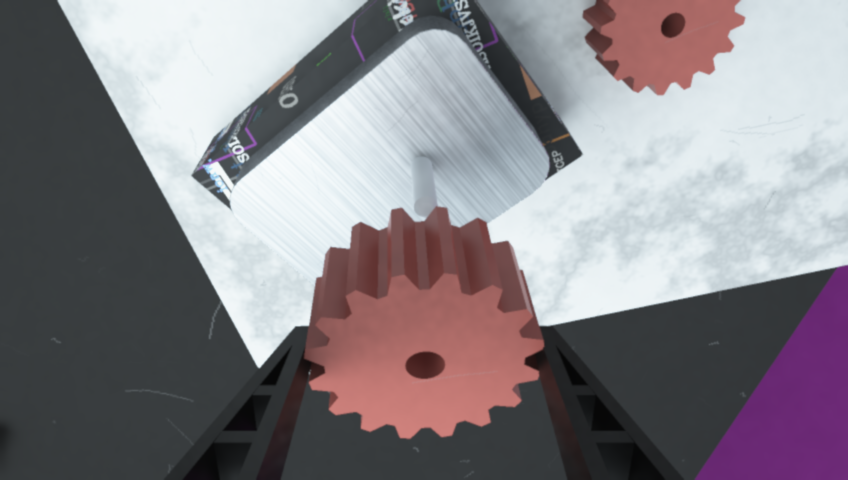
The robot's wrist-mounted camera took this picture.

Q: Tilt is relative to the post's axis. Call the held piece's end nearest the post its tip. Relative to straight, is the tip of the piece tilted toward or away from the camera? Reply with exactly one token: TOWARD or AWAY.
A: TOWARD

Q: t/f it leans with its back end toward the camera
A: false

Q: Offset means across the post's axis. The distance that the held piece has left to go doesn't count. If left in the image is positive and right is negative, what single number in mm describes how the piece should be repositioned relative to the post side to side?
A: -3.6 mm

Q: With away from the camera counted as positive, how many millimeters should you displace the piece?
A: -0.7 mm

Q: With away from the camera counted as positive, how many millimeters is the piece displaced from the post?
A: 0.7 mm
